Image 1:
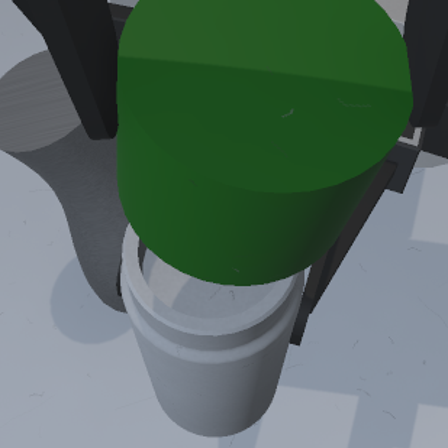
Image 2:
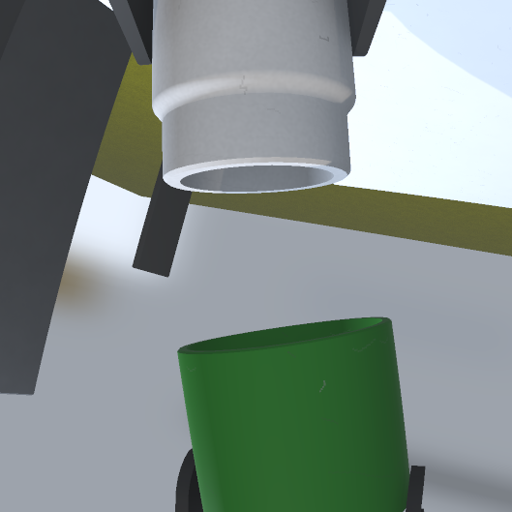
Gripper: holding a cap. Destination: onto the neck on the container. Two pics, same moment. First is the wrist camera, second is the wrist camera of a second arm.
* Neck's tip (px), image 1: [211, 248]
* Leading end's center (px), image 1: [236, 176]
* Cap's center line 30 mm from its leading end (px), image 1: [267, 69]
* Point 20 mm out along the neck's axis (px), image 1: [210, 202]
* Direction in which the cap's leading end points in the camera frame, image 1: [-0.20, 0.20, 0.96]
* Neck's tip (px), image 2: [257, 180]
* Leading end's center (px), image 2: [284, 333]
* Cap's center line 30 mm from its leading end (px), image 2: [306, 494]
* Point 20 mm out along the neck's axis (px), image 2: [261, 291]
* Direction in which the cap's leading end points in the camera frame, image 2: [-0.14, -0.98, 0.11]
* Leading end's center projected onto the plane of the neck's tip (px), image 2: [277, 177]
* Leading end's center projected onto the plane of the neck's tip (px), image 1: [233, 243]
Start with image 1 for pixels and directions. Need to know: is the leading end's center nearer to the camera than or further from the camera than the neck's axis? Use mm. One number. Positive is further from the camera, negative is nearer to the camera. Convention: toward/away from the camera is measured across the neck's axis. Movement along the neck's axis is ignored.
1.1
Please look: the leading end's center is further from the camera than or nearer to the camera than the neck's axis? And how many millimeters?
Further, 1.1 mm
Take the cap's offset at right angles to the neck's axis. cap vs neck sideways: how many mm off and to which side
4.1 mm, right
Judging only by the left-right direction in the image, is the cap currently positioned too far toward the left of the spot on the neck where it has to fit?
No
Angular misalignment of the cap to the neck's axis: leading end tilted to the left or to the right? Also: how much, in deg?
Left, 6°
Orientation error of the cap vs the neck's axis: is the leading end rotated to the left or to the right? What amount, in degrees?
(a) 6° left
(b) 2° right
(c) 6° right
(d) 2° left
a
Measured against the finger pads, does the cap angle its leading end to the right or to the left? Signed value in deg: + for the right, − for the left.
-10
